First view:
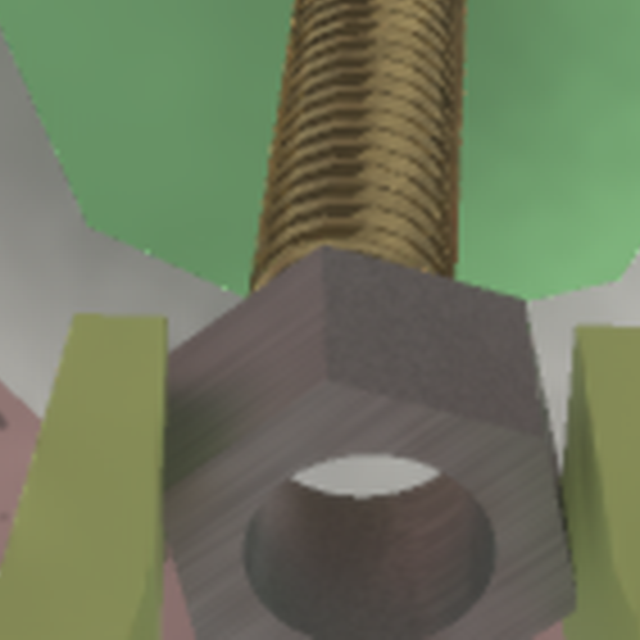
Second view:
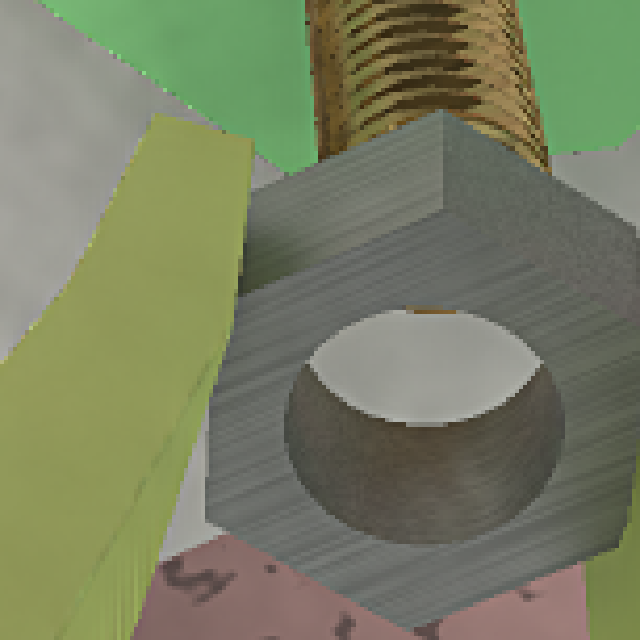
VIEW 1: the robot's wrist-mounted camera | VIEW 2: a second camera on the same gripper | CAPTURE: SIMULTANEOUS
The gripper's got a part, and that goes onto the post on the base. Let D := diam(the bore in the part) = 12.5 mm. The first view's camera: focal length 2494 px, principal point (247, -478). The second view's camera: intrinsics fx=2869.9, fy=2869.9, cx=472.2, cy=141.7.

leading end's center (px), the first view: (362, 405)
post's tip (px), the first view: (348, 330)
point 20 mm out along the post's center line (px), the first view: (323, 597)
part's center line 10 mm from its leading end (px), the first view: (369, 550)
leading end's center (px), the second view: (425, 313)
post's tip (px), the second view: (442, 222)
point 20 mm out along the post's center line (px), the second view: (477, 465)
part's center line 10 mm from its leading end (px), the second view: (424, 426)
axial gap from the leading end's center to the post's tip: 7 mm
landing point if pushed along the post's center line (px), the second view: (414, 232)
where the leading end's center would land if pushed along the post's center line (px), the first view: (370, 318)

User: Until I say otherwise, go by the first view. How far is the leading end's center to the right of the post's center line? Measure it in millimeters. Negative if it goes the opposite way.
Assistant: +1

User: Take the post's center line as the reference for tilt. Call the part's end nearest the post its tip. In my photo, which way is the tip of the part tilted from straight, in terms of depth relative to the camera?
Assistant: Toward the camera

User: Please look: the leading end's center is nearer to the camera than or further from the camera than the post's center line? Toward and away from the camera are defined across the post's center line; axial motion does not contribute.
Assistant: nearer

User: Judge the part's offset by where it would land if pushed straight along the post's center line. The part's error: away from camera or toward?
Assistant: Toward the camera.

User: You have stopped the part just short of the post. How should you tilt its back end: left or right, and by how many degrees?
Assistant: Left, 5°

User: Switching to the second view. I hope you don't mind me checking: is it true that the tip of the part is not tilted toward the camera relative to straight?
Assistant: Yes

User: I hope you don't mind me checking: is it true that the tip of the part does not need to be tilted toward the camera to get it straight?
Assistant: No
